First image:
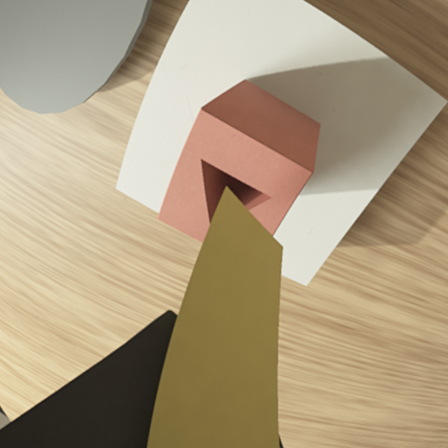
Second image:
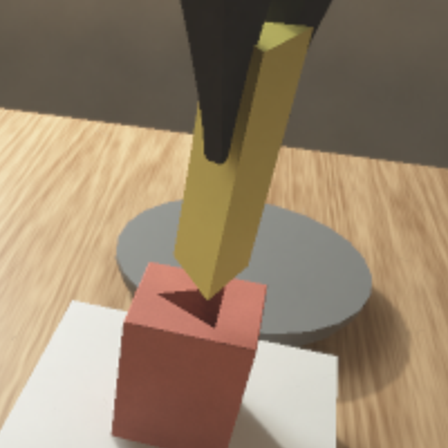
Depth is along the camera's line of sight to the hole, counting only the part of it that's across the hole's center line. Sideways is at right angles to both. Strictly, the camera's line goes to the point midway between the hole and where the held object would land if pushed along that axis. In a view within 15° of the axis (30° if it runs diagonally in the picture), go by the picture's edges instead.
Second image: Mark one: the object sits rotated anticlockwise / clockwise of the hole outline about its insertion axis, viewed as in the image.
clockwise

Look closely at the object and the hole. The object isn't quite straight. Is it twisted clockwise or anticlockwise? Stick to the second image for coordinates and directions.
clockwise

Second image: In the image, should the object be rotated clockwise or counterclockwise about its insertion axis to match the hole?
counterclockwise

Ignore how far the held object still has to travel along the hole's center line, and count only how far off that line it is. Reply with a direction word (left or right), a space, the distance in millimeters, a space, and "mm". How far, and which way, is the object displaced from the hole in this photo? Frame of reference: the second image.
right 1.3 mm

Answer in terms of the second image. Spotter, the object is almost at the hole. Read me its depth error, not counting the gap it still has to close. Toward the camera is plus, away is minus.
+6.3 mm

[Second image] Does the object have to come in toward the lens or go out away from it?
out

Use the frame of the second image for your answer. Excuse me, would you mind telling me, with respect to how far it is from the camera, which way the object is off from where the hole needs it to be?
Too near the camera

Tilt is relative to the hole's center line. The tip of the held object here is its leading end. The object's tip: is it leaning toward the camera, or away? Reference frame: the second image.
away
